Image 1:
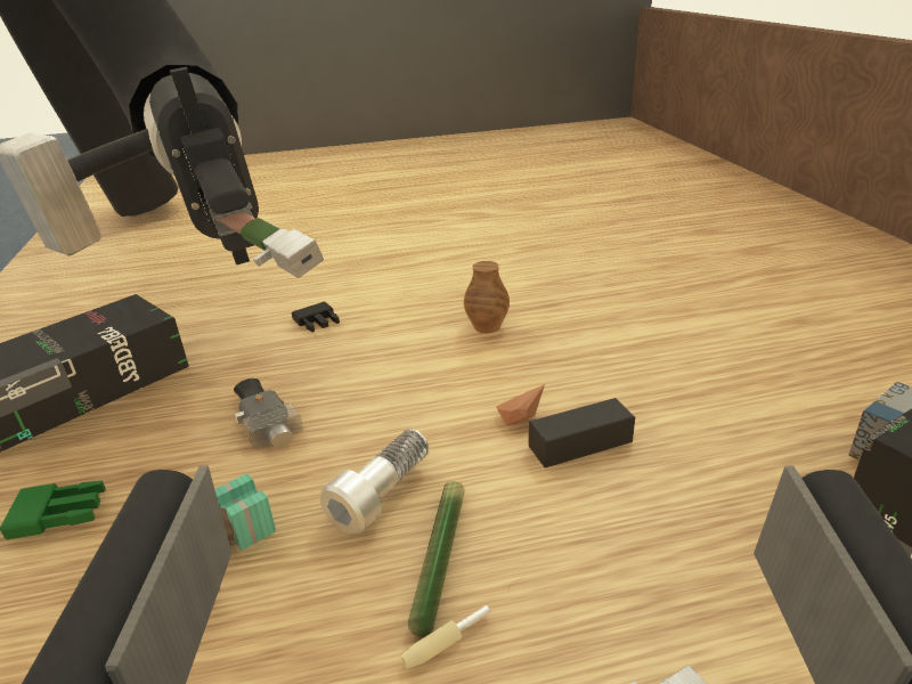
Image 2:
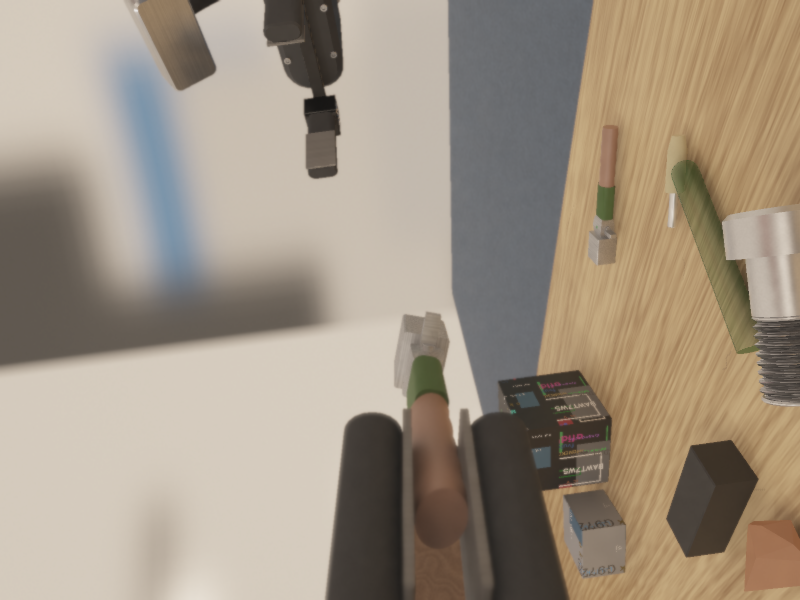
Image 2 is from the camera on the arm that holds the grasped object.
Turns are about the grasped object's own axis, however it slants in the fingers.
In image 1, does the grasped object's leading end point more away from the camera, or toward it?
toward
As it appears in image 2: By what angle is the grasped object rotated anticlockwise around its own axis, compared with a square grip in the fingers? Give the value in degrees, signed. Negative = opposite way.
-10
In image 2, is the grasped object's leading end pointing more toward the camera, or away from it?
away
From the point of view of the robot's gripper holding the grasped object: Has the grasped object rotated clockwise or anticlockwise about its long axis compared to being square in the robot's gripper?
clockwise
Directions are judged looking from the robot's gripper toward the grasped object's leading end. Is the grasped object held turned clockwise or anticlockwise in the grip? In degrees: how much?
clockwise, 10°
